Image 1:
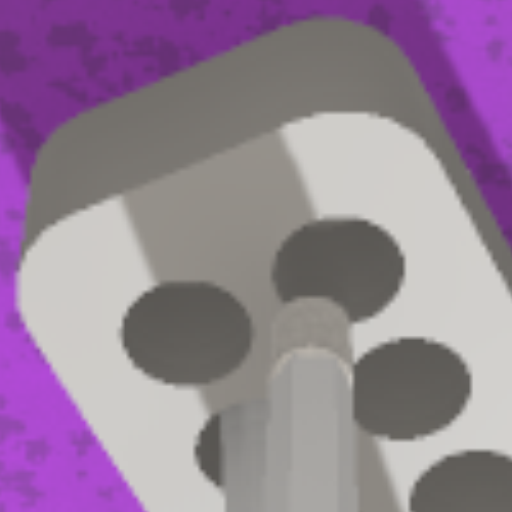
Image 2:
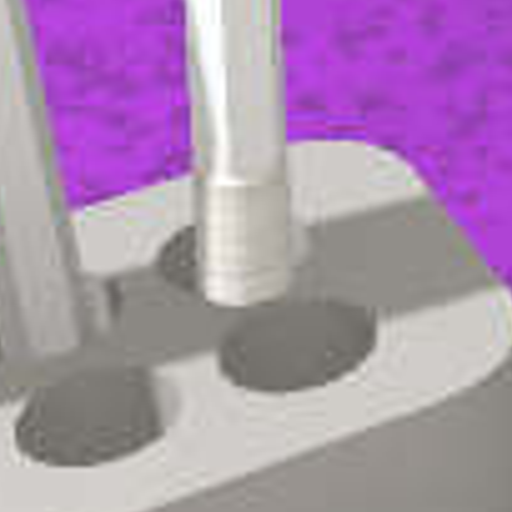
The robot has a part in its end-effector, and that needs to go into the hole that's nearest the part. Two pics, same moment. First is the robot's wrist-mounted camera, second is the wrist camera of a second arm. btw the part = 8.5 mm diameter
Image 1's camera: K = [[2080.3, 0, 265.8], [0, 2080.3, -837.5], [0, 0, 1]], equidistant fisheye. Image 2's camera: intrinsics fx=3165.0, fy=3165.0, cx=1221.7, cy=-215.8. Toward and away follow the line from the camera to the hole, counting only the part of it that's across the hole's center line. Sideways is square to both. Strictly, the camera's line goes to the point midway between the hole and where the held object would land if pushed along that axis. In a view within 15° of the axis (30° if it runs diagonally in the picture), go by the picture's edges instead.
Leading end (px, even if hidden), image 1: [311, 326]
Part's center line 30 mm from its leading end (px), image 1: [311, 458]

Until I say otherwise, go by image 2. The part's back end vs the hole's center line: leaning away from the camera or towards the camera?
Away

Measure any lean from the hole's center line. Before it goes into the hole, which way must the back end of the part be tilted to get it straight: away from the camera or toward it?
The back end must be tilted 3° toward the camera.

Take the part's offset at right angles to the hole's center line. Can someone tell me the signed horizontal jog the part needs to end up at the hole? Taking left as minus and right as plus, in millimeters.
+4 mm

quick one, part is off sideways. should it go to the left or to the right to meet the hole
to the right
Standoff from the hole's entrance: 4 mm
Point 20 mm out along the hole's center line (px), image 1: [353, 367]
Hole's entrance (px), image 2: [297, 344]

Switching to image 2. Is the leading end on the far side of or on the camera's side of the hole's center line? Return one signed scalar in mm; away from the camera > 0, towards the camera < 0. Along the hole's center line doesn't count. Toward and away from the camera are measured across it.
+4

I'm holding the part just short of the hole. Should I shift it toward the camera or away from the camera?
I should shift it toward the camera.

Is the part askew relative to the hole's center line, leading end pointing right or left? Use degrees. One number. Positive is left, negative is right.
+6

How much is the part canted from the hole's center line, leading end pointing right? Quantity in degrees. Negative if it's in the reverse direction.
-6
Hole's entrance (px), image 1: [338, 272]
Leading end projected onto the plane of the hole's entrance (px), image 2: [253, 328]
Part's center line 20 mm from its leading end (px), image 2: [237, 100]
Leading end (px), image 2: [246, 290]
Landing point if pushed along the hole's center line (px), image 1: [309, 306]
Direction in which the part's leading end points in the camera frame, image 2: [-0.08, 0.92, 0.38]
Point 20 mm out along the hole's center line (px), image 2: [266, 164]
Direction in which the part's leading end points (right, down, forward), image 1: [0.02, 0.10, 0.99]
